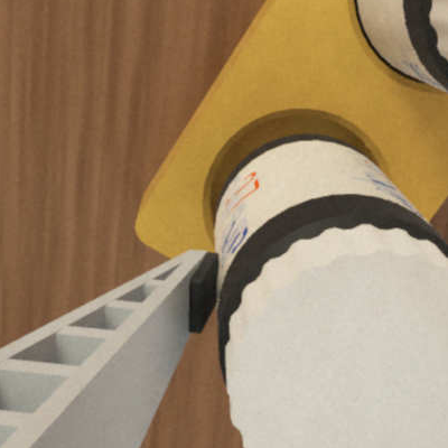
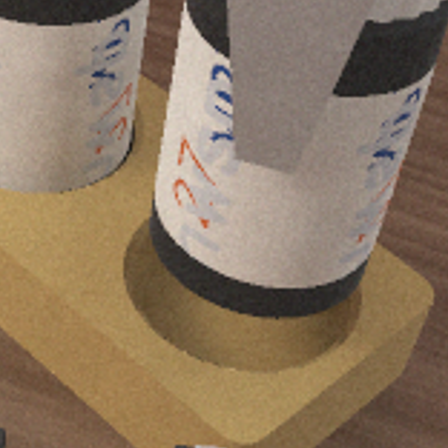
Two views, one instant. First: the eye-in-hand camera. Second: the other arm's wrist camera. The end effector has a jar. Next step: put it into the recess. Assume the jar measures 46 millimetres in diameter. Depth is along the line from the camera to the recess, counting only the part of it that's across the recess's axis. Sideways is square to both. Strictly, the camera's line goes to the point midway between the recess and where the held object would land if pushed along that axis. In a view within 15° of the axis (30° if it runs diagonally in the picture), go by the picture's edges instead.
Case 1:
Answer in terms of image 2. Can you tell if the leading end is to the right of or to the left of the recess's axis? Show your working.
Leading end at x=257, y=242, recess at x=243, y=278
Gap along the axis ≈ 11.3 mm
Pushed straight in, it lands at x=248, y=279
Its miss has a component of 4.5 px to the right
Scale that way ≈ 4.65 px/mm
Offset = 4.5 / 4.65 = 1.0 mm
Answer: Right
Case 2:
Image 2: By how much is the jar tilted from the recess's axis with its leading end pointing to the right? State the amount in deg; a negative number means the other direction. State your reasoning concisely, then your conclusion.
Leading end at x=257, y=242
10 mm back along its center line: x=266, y=208
If it were straight, that would be at x=266, y=208
The difference has a component of 0.0 px to the left
At about 4.93 px/mm, that's 0.0 / 4.93 = 0.0 mm
Its back end leans asin(0.0 / 10) = 0° that way
Answer: 0
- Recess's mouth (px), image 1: x=299, y=205
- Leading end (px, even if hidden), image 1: x=304, y=221
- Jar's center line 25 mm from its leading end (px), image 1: x=317, y=254
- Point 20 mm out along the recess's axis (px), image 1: x=308, y=228
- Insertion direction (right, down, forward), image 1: [-0.12, -0.34, 0.93]
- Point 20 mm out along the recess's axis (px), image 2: x=260, y=211
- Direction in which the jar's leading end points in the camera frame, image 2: [-0.04, 0.59, 0.80]
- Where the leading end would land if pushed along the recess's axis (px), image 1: x=299, y=208
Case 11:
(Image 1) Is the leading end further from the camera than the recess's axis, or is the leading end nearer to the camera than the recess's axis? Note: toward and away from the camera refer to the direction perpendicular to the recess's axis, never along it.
Further
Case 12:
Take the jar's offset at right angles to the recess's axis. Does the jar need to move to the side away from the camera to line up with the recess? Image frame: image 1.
No
